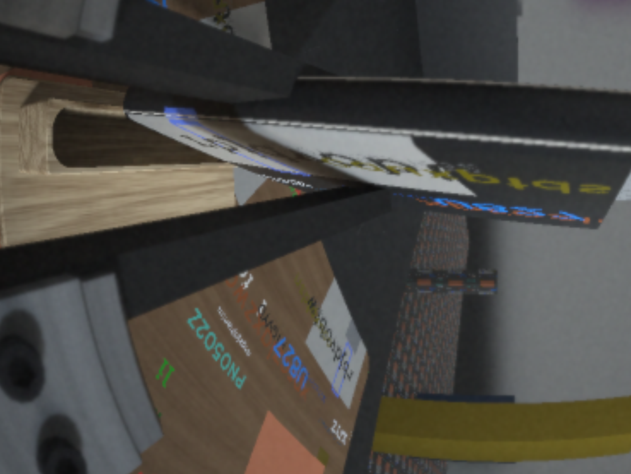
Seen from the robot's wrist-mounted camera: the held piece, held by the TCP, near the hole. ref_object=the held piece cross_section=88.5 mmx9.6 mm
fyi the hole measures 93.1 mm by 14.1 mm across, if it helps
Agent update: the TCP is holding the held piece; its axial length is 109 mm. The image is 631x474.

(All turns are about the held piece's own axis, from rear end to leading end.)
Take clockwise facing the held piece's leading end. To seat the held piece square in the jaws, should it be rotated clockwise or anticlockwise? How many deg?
clockwise, 16.7 degrees
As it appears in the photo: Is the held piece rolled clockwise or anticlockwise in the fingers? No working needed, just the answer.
clockwise
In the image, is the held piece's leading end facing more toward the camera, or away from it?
away
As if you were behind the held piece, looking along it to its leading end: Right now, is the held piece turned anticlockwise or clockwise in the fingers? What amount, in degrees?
clockwise, 16.7 degrees
